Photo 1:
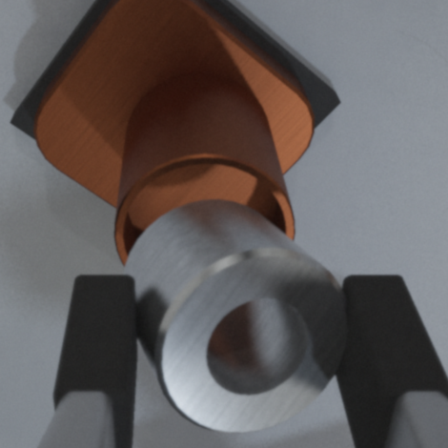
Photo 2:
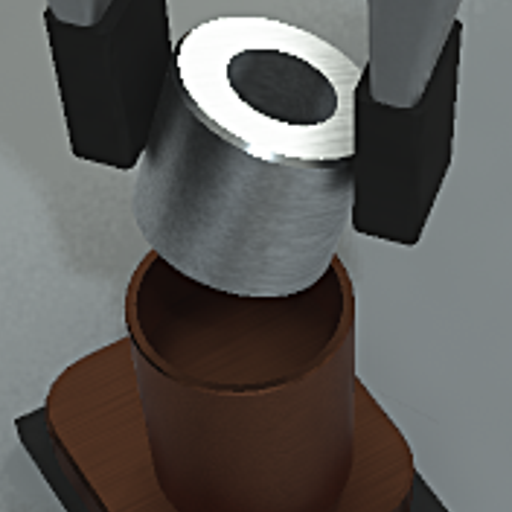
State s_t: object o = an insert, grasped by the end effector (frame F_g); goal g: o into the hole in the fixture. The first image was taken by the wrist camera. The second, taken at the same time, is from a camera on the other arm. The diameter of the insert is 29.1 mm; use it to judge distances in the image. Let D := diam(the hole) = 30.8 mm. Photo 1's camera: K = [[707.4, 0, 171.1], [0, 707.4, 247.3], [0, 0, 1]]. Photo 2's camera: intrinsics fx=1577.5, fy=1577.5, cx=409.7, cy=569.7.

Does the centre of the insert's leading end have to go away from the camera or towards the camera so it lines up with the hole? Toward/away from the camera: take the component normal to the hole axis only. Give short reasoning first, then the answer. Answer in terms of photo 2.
Photo 2: leading end at (234, 221), hole at (239, 300)
Photo 1: leading end at (206, 281), hole at (204, 236)
Let g be the gap along the axis, d the offset away from photo 2's camera, and s the offset to the right in photo 2
s ≈ 0.2 mm
In photo 2 it looks 11.0 mm out along the axis: 0.63 g + 0.77 d = 11.0
In photo 1 it looks 7.6 mm out along the axis: 0.55 g - 0.79 d - 0.28 s = 7.6
Solving: g = 15.8 mm, d = 1.3 mm
So: towards
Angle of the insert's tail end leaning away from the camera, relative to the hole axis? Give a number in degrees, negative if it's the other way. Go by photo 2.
6
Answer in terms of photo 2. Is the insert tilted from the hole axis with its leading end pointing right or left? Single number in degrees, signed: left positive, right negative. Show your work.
Leading end at (234, 221)
20 mm back along its center line: (274, 108)
If it were straight, that would be at (224, 115)
The difference has a component of 50.4 px right
At about 7.7 px/mm, that's 50.4 / 7.7 = 6.5 mm
Its tail end leans asin(6.5 / 20) = 19° that way, so its leading end points left
So: 19
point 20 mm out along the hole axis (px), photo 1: (209, 303)
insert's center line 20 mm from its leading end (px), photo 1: (248, 335)
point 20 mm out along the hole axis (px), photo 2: (231, 207)
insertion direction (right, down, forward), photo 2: [-0.04, 0.49, 0.87]
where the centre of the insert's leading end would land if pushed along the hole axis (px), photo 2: (240, 293)
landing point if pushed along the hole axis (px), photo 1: (202, 230)
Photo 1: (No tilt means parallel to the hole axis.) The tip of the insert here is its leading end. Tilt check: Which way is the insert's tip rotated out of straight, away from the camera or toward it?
The tip is rotated 12° away from the camera.
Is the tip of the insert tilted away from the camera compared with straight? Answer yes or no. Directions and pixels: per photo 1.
yes
